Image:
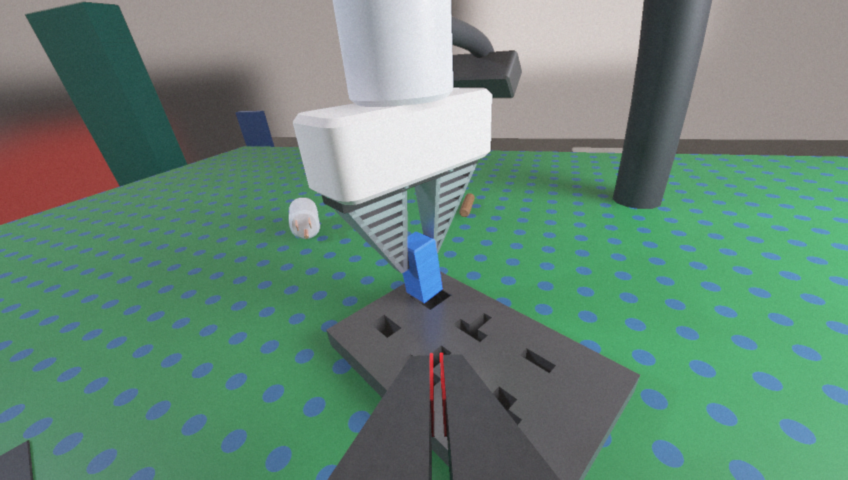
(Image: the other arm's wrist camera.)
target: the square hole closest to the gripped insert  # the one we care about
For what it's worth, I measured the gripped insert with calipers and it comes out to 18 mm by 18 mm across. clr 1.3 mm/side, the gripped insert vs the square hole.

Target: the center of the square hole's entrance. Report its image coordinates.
[430, 296]
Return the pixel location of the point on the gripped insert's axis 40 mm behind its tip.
[415, 245]
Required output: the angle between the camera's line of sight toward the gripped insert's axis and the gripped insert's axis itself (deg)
49°
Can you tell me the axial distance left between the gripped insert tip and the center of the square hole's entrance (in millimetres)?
2.9 mm
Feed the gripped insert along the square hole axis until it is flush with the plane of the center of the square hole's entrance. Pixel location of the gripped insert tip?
[424, 294]
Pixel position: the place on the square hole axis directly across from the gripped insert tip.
[430, 292]
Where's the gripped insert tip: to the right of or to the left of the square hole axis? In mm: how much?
left, 4.1 mm
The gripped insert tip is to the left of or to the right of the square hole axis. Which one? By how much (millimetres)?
left, 4.1 mm
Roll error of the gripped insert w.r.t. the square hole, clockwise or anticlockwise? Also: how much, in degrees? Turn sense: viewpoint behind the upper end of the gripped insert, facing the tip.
0°
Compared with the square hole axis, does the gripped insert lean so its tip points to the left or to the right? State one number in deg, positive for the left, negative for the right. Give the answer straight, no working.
-4
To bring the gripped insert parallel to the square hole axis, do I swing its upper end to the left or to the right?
right
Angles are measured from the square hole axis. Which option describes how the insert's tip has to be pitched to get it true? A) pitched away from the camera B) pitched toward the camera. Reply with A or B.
B
